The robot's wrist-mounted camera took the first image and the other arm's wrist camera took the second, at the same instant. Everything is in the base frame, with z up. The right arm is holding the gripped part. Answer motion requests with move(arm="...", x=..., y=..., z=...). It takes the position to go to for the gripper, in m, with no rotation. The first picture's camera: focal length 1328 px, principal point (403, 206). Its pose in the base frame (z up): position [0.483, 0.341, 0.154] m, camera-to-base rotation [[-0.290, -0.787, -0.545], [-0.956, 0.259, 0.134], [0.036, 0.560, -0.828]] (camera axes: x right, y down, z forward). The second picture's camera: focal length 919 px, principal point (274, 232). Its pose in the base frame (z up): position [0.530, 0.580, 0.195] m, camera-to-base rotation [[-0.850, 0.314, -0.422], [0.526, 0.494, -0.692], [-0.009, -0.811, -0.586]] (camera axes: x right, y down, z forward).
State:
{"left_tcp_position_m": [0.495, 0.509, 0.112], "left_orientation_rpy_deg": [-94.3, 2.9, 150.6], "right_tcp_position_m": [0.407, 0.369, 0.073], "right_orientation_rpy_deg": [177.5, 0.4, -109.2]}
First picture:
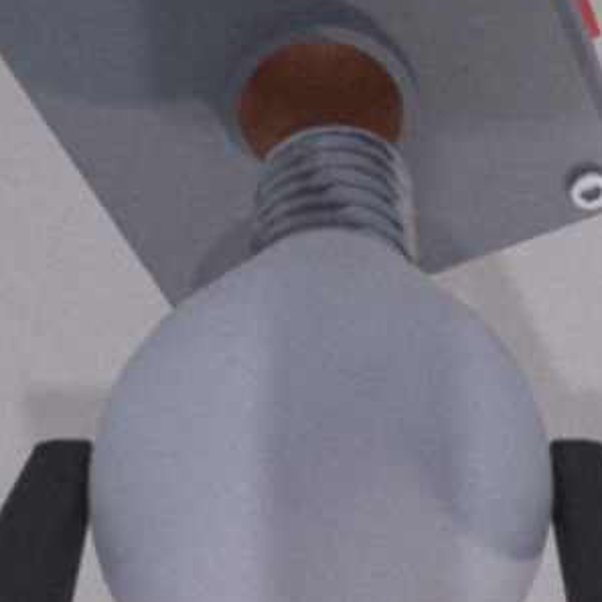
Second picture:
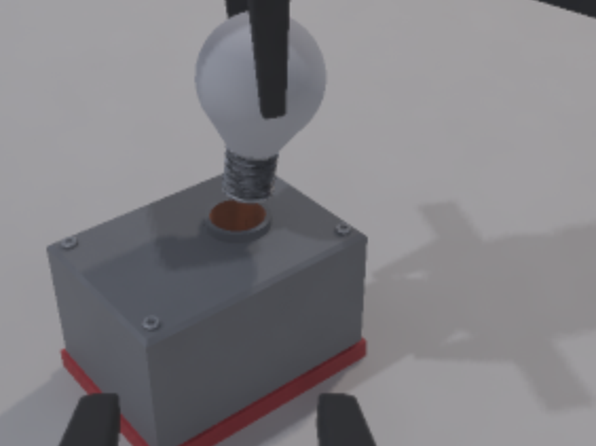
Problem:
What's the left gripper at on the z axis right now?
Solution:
0.112
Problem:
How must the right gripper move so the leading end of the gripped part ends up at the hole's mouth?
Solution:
move(arm="right", x=0.411, y=0.369, z=0.065)
